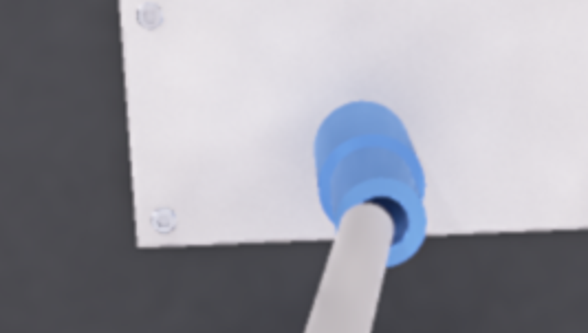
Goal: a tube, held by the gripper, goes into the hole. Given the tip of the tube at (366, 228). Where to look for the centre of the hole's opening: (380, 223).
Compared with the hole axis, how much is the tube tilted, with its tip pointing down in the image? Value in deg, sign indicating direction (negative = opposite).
-6

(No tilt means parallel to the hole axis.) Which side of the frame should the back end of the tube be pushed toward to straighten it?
Right

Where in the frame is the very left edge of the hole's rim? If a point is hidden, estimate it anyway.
(353, 223)

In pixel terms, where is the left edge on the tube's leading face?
(340, 227)

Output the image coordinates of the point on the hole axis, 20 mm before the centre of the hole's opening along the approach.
(390, 258)

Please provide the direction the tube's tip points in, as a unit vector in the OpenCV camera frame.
[0.15, -0.40, 0.90]

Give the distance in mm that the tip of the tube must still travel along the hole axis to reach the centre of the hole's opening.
Can't tell exactly from nearly end-on: about 0 to 10 mm. A look from the side would help.

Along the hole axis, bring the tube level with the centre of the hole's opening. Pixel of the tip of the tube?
(364, 221)

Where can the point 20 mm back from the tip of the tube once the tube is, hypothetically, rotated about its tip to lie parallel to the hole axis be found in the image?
(374, 265)
